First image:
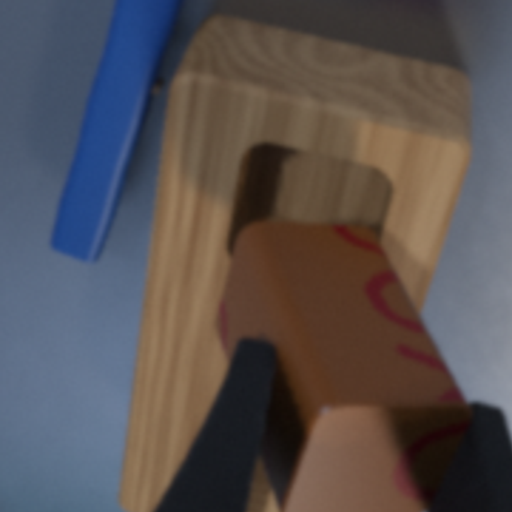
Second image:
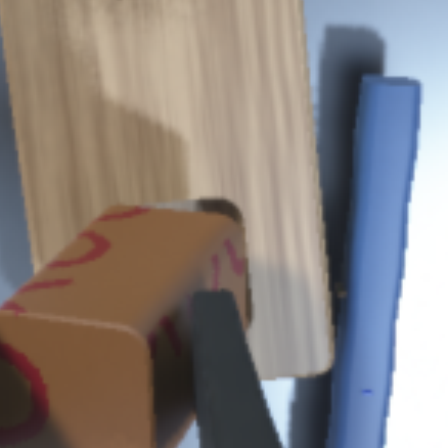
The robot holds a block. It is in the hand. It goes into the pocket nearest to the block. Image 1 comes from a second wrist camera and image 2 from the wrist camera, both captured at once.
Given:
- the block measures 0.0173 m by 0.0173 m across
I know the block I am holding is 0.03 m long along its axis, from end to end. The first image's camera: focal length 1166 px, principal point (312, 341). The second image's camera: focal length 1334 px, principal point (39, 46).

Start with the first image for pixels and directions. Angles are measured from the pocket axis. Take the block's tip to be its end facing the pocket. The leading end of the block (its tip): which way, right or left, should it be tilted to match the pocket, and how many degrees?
Right, 23°
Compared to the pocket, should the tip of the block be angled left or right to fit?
Right.
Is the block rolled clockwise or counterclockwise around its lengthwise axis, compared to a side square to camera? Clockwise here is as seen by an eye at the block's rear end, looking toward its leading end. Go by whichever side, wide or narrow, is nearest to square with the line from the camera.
Clockwise
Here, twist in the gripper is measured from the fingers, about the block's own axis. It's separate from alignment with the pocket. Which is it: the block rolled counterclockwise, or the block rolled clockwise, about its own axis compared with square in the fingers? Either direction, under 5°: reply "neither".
neither
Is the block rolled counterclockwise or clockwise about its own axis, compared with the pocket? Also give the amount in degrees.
Clockwise, 4°
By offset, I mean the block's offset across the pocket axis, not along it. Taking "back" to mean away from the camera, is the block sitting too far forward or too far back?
too far back
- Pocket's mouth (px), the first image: (307, 219)
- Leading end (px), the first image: (294, 282)
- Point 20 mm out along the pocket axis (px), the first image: (285, 317)
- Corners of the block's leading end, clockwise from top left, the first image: (240, 217), (382, 225), (342, 338), (209, 337)
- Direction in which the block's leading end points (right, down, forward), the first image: [-0.28, -0.65, 0.71]
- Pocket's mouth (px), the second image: (172, 274)
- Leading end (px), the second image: (173, 278)
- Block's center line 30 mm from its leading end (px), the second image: (68, 400)
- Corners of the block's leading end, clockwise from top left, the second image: (99, 201), (243, 214), (248, 357), (108, 337)
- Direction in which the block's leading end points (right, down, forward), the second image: [0.42, -0.24, 0.87]
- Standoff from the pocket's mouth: 9.0 mm
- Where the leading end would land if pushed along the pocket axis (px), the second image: (168, 251)
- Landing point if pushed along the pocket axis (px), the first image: (304, 240)
